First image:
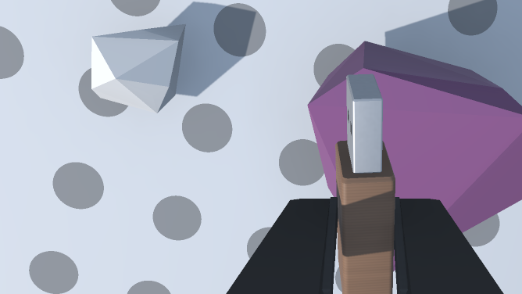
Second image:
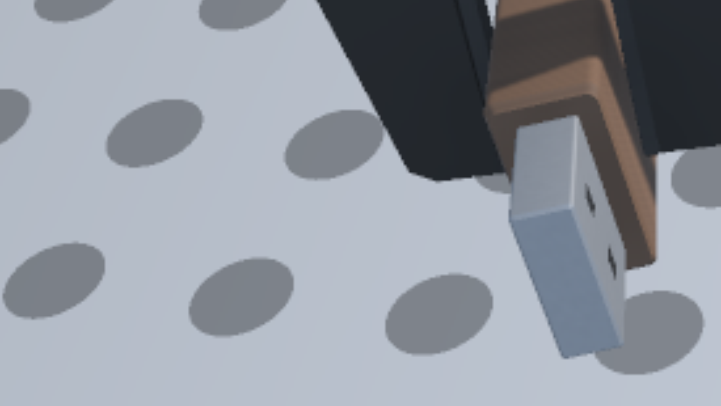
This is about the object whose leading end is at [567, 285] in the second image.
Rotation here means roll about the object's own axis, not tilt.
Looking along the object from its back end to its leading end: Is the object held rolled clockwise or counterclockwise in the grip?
Clockwise
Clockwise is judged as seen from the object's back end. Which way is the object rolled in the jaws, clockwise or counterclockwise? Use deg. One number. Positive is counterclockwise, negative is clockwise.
-6
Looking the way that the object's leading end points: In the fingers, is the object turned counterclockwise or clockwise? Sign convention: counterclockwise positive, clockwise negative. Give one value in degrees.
-6
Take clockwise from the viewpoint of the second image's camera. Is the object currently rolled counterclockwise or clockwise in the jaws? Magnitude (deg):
Counterclockwise, 6°
